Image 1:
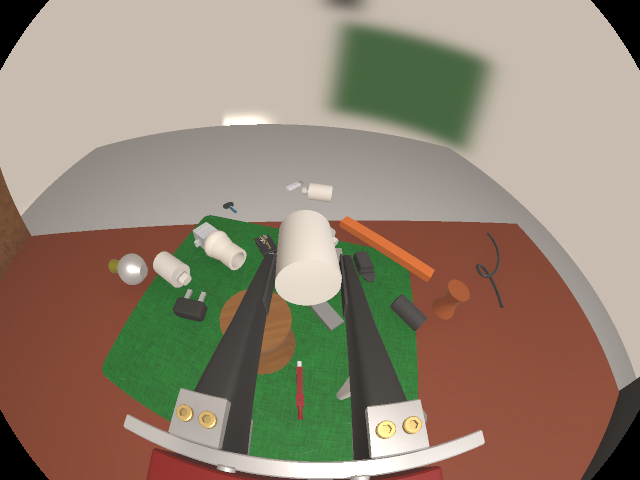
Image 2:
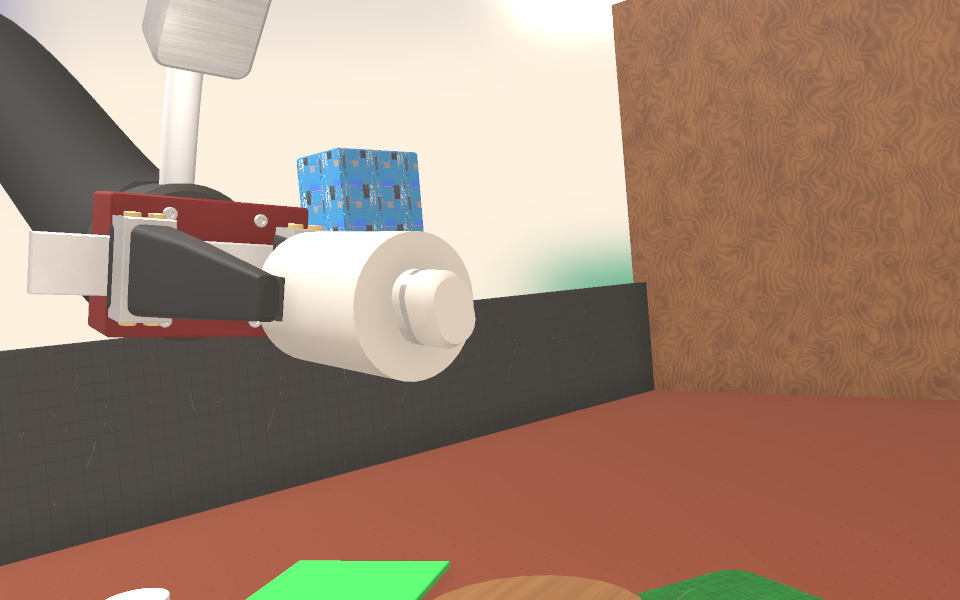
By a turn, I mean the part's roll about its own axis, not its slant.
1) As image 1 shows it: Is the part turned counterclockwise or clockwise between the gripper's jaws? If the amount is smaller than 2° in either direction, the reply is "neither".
Clockwise

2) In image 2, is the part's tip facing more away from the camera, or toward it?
Toward

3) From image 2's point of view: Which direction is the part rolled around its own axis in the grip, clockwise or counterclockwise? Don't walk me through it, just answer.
Counterclockwise

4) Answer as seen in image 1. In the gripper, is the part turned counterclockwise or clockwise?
Clockwise
